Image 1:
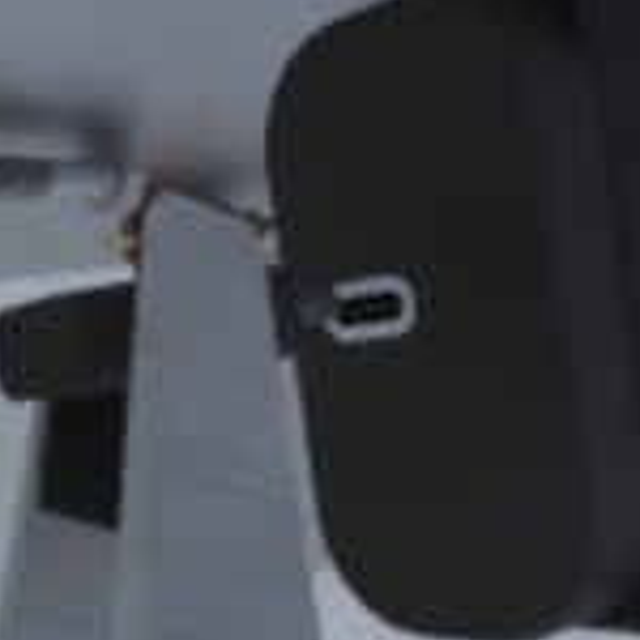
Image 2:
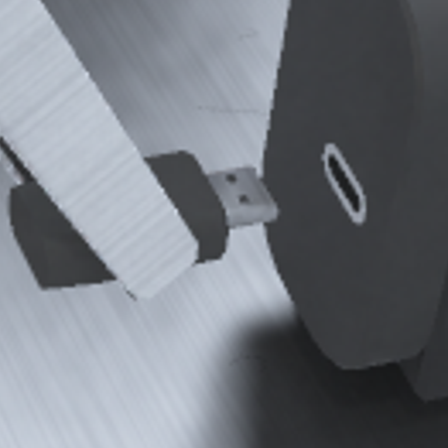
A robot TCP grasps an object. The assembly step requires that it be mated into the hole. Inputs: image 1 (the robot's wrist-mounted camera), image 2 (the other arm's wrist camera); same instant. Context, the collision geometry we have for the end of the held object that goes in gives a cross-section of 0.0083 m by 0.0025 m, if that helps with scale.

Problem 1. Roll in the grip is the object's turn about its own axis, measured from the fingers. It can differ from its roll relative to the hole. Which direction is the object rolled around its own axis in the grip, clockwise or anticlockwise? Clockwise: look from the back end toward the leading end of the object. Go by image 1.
clockwise
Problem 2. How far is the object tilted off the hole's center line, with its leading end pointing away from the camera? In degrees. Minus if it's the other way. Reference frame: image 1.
0
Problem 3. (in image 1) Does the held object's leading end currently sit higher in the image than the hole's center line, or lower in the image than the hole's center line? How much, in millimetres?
higher, 0.7 mm
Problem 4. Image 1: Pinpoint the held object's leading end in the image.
[308, 310]
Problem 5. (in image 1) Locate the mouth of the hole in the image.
[367, 309]
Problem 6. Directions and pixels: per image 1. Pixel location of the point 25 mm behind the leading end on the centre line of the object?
[66, 345]
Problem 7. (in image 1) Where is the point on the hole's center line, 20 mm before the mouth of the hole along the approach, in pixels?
[198, 334]
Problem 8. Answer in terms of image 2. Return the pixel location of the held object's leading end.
[264, 192]
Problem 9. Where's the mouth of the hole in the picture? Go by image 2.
[344, 183]
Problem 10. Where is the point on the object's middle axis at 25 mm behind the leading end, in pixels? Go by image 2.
[51, 233]
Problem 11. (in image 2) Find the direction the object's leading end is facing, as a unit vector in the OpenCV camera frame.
[0.95, -0.18, 0.24]
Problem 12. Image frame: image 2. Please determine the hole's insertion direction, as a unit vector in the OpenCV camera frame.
[0.95, -0.18, 0.24]
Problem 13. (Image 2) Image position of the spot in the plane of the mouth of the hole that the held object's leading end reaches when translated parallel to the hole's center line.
[338, 178]
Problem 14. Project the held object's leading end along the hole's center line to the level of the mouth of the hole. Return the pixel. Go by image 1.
[379, 299]
